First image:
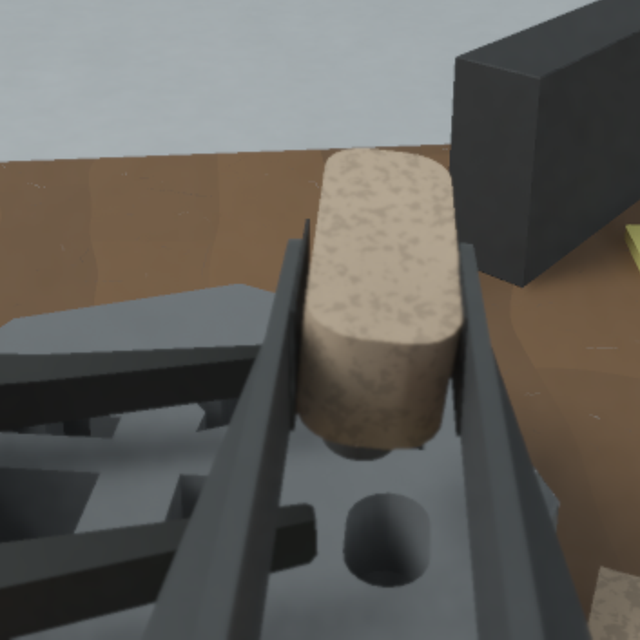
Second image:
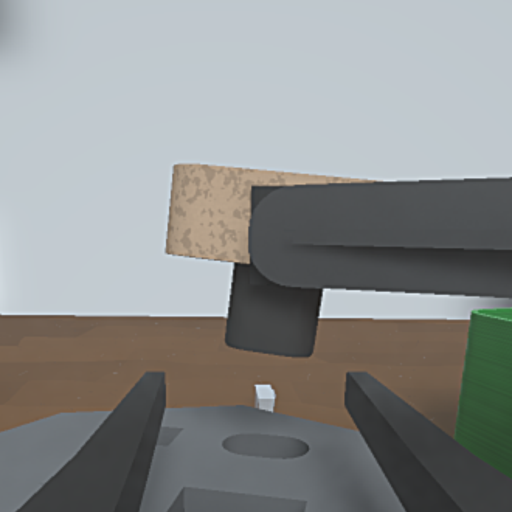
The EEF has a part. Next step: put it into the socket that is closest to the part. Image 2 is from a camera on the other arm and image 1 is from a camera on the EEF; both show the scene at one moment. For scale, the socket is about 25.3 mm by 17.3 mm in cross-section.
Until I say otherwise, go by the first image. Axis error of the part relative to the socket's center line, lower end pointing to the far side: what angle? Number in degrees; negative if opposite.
6
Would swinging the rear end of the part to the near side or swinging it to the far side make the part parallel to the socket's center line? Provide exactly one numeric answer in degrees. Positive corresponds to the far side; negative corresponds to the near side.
6
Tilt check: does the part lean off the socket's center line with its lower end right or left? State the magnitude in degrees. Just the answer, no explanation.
left, 5°
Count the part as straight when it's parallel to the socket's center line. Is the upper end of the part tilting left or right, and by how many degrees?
Right, 5 degrees
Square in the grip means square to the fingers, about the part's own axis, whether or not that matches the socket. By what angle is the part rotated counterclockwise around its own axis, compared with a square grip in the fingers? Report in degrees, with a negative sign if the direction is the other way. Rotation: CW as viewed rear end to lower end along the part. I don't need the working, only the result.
0
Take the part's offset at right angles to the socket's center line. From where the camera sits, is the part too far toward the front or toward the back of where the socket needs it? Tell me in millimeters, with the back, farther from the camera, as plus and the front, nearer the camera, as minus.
-1 mm
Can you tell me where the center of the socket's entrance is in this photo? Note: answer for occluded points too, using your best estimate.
(387, 537)
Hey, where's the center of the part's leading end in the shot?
(360, 416)
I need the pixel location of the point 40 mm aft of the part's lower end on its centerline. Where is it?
(385, 242)
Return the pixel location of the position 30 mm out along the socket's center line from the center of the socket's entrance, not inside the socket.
(391, 413)
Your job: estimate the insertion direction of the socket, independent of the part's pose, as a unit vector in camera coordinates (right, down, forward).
[-0.02, 0.94, 0.34]
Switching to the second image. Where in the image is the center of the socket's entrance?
(265, 445)
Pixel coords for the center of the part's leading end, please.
(267, 350)
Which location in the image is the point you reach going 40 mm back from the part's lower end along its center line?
(290, 190)
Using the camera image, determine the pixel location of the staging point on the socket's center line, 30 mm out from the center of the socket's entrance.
(268, 343)
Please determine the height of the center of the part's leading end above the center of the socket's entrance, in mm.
29 mm
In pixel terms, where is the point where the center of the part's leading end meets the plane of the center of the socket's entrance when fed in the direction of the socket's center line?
(264, 453)
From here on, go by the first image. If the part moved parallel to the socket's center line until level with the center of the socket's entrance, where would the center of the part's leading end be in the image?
(357, 539)
